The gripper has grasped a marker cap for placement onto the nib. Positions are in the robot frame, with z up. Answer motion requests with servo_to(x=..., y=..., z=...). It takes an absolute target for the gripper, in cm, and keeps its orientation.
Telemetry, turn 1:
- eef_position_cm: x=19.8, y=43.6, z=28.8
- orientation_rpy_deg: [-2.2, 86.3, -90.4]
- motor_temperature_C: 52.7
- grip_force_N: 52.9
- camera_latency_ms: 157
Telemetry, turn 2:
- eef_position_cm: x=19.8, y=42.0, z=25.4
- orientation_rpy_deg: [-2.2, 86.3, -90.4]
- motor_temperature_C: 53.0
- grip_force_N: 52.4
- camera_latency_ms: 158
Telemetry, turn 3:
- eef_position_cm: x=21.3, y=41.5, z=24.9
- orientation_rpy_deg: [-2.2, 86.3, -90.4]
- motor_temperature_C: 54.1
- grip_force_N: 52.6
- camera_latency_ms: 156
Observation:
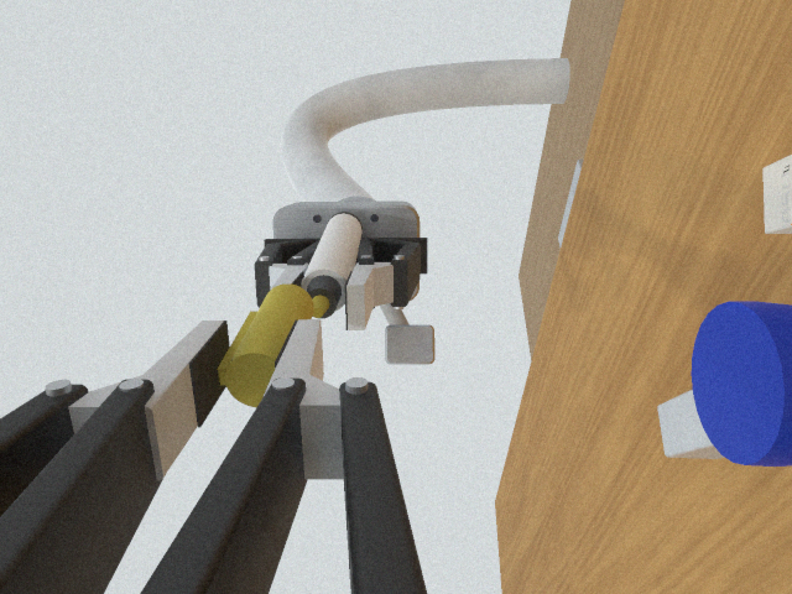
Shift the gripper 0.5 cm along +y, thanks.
servo_to(x=21.3, y=42.0, z=24.9)
